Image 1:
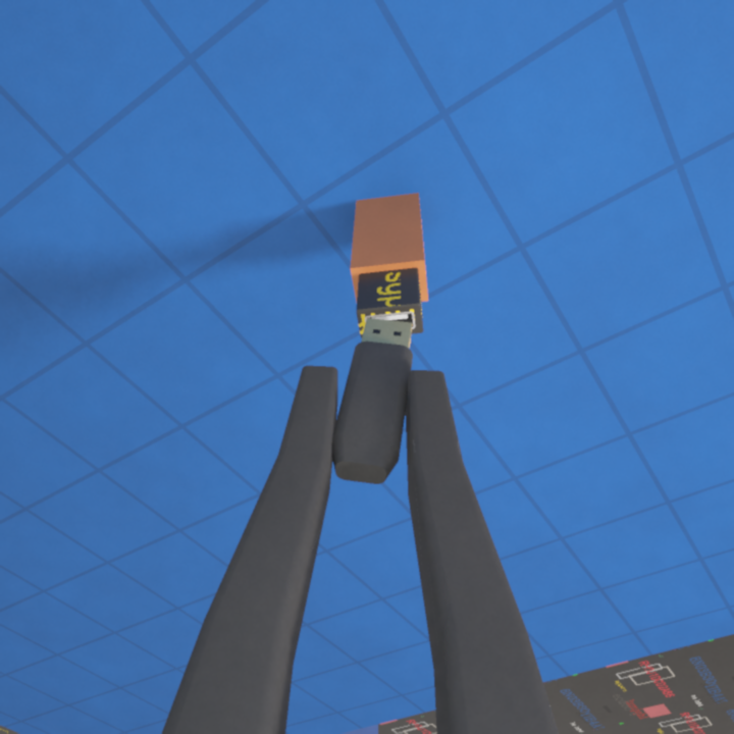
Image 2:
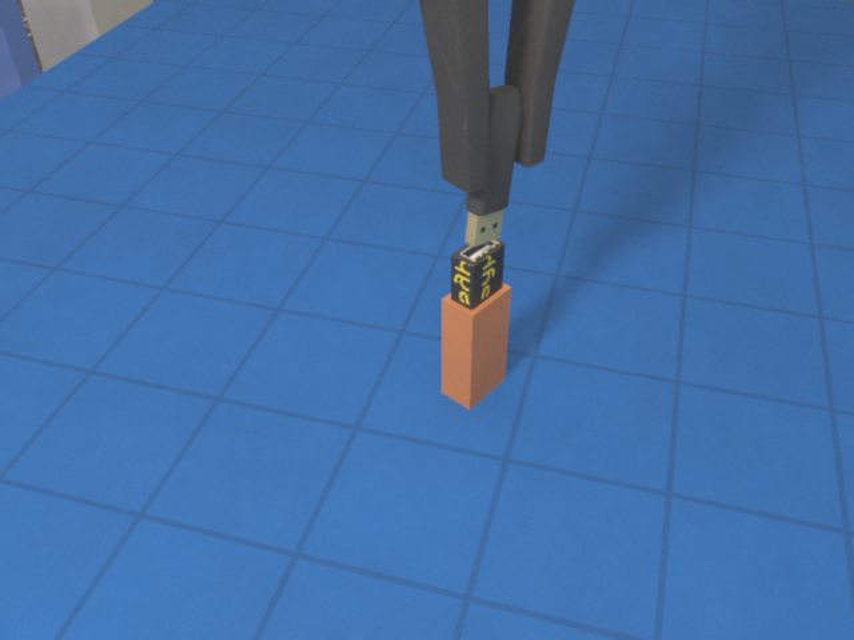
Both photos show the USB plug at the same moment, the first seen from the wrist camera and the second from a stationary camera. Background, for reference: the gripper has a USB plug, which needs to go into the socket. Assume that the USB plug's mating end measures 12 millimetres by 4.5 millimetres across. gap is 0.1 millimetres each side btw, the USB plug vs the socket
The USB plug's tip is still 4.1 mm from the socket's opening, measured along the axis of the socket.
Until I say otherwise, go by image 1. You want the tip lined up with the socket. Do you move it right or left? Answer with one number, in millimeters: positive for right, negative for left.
0
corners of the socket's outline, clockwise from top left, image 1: (366, 317), (411, 312), (413, 327), (368, 331)
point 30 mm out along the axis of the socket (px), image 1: (390, 396)
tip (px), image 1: (389, 326)
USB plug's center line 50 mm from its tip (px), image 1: (361, 469)
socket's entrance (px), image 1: (390, 322)
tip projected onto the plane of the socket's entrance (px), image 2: (482, 250)
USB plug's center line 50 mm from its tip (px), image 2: (501, 92)
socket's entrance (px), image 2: (478, 248)
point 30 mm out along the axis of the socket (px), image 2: (481, 169)
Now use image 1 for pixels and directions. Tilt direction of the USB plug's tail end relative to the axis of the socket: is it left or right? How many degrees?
left, 7°
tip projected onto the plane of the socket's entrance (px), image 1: (389, 317)
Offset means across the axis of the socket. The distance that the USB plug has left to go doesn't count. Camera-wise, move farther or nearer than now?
Farther
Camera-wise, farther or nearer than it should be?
Nearer
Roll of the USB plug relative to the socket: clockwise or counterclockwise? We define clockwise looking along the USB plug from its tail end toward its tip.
clockwise
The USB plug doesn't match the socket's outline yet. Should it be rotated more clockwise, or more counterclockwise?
It should be rotated more counterclockwise.
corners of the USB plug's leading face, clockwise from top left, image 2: (464, 241), (491, 232), (500, 238), (473, 247)
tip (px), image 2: (482, 240)
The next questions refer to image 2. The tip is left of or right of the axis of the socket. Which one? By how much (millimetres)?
right, 1 mm
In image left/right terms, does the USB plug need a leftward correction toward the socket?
Yes
